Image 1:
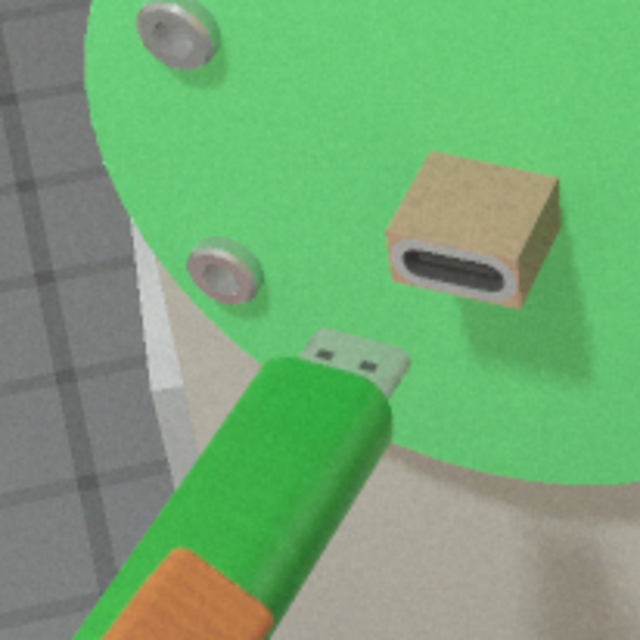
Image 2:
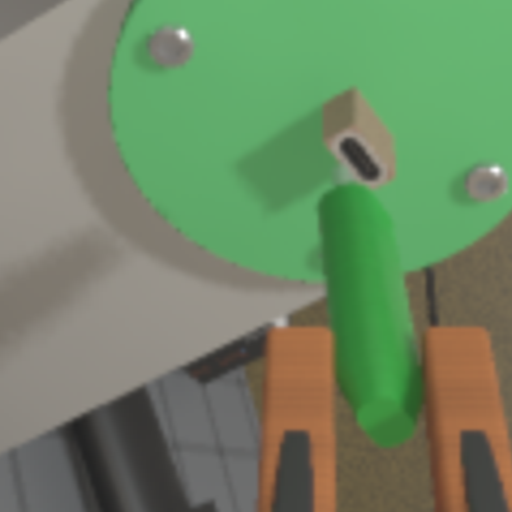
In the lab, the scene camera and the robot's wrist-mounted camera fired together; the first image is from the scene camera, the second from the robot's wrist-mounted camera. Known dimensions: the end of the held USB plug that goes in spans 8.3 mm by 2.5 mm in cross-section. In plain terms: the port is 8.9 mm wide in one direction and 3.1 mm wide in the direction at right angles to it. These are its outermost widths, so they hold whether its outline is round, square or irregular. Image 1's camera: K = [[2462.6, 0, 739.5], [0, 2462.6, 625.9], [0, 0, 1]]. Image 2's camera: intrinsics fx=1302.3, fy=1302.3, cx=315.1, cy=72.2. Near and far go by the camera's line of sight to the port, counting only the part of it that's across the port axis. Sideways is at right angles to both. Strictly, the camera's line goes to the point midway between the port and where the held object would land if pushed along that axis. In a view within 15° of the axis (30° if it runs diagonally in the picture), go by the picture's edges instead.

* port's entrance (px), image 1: (453, 270)
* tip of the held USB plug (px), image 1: (363, 347)
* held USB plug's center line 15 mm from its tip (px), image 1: (285, 467)
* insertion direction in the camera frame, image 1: [0.28, -0.75, 0.60]
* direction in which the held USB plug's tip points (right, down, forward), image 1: [0.29, -0.68, 0.67]
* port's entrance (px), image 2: (360, 159)
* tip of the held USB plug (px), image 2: (350, 186)
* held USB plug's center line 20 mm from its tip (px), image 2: (363, 273)
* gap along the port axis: 10.8 mm
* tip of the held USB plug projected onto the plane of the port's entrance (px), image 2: (349, 141)
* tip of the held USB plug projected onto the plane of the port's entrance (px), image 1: (412, 258)
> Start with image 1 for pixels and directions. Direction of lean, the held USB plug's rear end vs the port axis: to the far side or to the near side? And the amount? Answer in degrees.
5 degrees to the near side
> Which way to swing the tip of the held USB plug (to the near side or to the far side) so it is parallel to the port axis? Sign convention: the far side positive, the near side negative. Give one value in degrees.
-5
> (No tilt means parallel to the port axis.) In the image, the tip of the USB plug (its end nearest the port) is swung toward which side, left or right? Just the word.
right
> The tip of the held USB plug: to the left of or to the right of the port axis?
left
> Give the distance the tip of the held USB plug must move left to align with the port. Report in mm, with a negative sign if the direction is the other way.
-3.4
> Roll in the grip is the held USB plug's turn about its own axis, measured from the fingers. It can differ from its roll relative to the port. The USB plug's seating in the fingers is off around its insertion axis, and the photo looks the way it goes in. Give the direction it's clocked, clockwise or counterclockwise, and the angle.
counterclockwise, 31°
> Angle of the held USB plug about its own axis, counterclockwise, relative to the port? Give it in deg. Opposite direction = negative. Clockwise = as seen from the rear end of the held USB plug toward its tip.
-2
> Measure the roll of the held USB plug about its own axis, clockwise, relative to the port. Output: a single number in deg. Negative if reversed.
+2
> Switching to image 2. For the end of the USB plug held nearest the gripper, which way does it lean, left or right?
right
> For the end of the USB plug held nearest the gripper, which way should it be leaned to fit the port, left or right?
left
